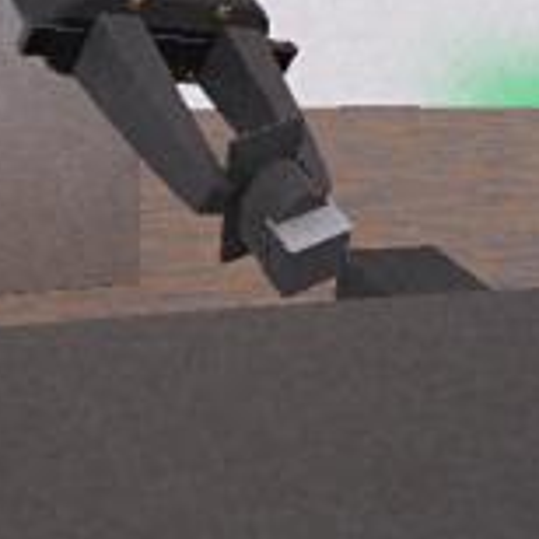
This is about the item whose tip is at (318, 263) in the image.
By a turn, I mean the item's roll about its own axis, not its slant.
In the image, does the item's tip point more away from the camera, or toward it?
toward

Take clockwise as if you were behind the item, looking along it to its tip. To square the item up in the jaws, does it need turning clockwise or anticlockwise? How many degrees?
23° anticlockwise
